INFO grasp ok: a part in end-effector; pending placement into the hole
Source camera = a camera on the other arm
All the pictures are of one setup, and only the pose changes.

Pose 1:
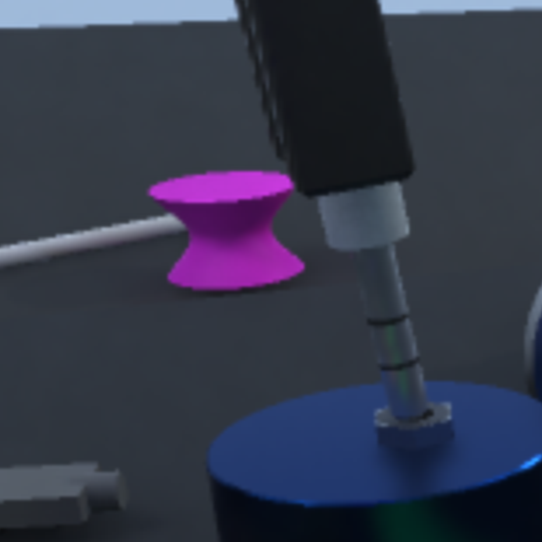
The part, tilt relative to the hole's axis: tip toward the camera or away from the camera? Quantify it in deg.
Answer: away, 1°

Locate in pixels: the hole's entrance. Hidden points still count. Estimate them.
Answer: [413, 414]

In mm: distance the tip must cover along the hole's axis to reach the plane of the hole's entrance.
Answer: 0.8 mm

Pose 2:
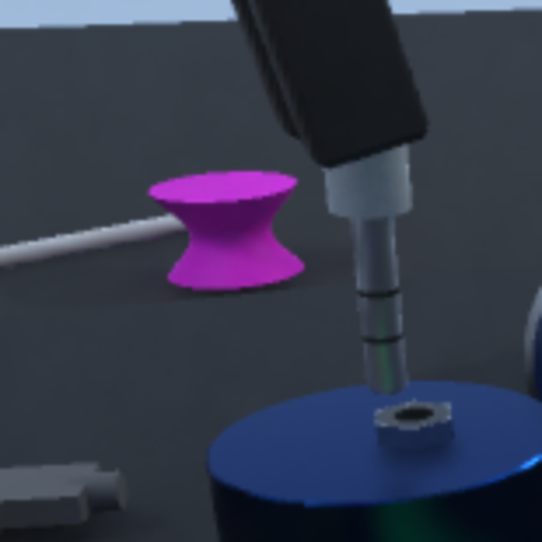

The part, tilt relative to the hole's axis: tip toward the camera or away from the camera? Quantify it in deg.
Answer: away, 2°

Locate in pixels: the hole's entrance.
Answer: [413, 414]

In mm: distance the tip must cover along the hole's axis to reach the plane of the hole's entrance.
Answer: 5.2 mm

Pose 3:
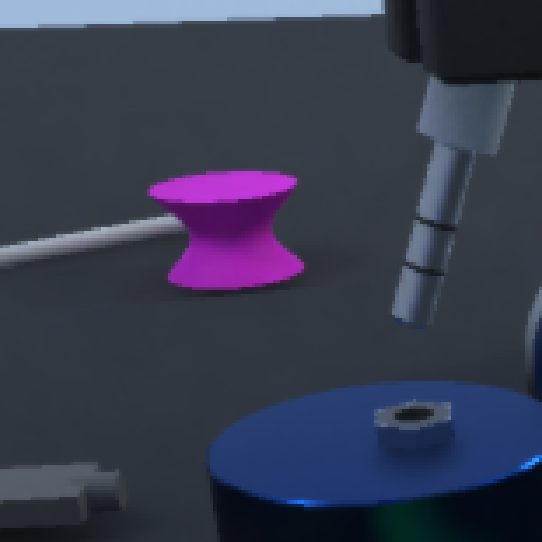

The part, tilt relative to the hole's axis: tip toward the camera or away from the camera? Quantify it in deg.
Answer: toward, 2°

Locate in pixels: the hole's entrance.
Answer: [413, 414]

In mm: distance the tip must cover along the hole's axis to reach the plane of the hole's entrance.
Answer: 15.6 mm

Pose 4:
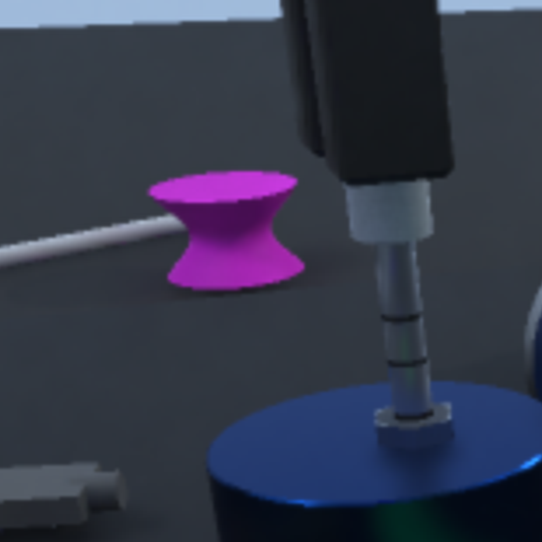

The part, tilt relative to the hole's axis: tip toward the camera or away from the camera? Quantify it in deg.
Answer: 0°

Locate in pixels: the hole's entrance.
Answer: [413, 414]

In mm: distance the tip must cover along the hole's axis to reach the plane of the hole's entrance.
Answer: 0.1 mm

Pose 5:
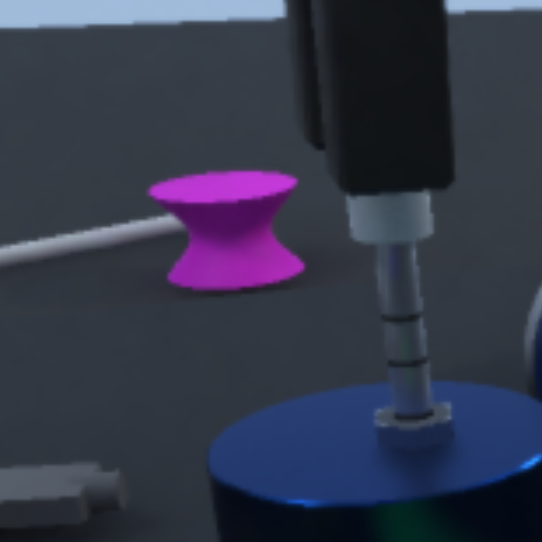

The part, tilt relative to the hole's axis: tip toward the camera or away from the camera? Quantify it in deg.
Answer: 0°

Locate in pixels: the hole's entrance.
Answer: [413, 414]

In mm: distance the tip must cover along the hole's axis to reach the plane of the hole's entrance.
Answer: 0.2 mm

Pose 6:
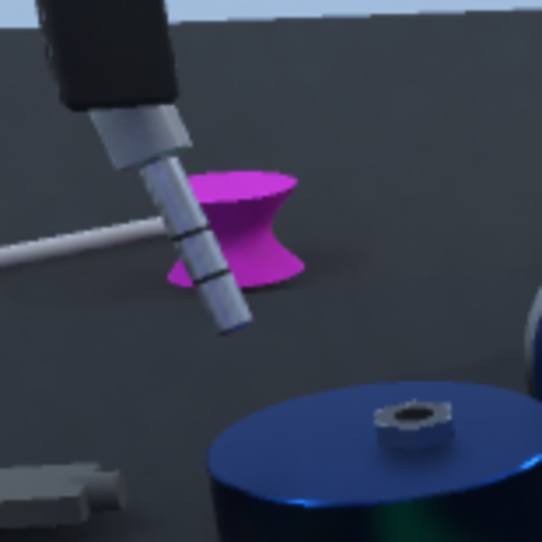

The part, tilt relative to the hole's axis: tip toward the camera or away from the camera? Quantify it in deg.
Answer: toward, 15°

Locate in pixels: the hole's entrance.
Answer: [413, 414]

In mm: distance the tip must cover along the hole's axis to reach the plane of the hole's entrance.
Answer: 11.4 mm

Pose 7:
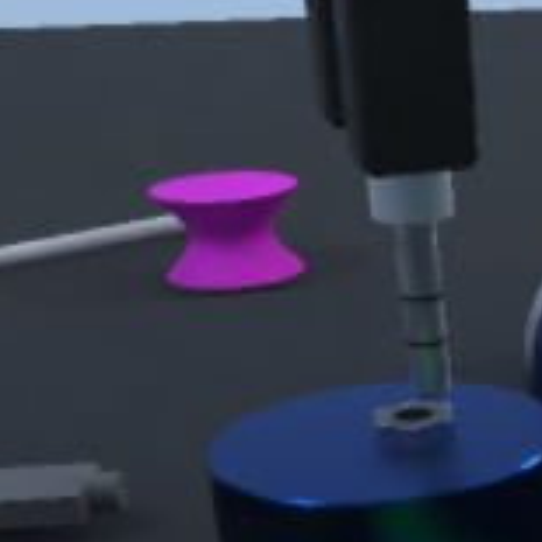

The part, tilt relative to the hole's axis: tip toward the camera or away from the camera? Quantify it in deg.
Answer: away, 3°

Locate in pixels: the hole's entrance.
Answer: [413, 414]

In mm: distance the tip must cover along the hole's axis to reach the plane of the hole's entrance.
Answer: 3.9 mm

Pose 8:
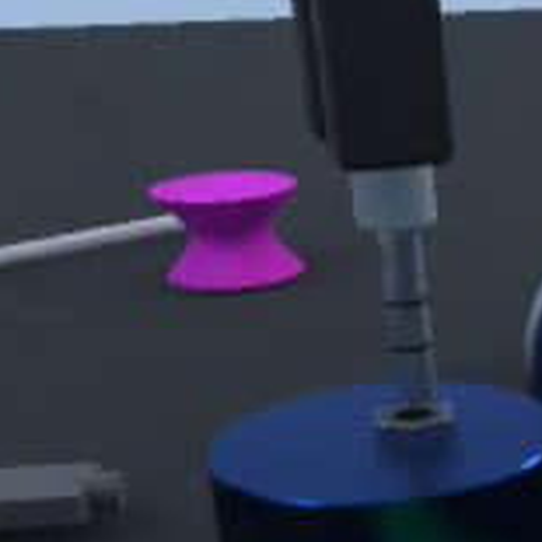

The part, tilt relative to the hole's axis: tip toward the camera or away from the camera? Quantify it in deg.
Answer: 0°

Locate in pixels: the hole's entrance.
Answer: [413, 414]

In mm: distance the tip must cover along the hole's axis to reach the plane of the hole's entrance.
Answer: 1.4 mm
